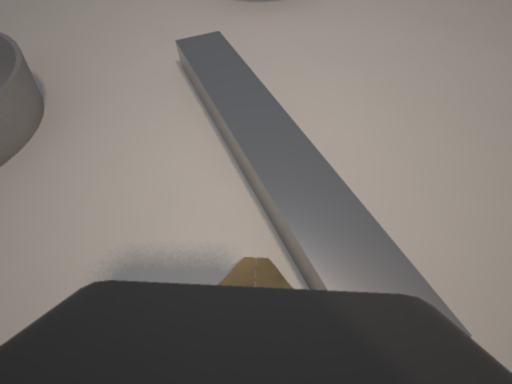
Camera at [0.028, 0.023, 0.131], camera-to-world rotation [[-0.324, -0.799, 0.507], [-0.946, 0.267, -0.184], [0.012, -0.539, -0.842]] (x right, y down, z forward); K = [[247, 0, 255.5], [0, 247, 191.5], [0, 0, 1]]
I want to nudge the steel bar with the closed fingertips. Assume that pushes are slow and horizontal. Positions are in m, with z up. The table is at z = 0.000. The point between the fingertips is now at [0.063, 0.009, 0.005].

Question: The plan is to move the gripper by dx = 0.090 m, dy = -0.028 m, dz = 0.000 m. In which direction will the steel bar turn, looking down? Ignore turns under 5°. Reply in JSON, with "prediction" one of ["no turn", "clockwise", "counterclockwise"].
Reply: {"prediction": "no turn"}

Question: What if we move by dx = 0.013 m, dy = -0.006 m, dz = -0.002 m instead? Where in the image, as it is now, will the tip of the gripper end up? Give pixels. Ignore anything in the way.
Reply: [258, 239]
